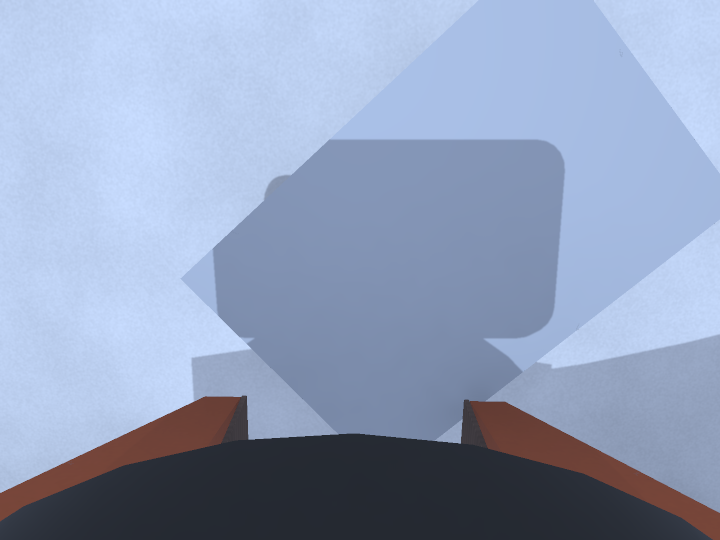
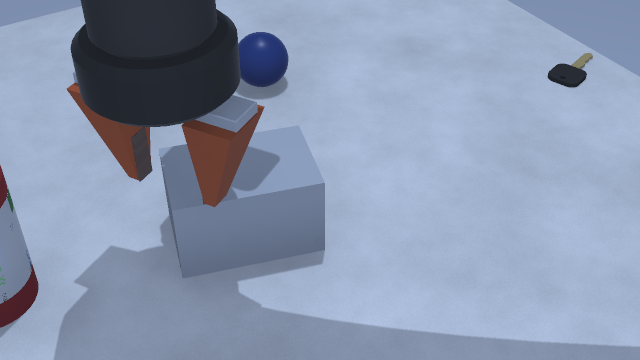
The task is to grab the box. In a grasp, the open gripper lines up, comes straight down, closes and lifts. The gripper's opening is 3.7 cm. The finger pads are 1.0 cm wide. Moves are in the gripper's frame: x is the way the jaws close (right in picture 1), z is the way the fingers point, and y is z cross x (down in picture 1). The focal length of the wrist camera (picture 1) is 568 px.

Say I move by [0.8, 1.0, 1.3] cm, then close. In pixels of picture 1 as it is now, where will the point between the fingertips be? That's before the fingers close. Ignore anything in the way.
[395, 436]

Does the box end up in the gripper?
No

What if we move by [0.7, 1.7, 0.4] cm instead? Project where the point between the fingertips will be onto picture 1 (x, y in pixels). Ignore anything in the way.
[389, 497]

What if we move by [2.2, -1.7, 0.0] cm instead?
[488, 333]

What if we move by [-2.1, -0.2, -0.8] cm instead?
[219, 437]

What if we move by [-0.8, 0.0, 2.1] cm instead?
[317, 370]
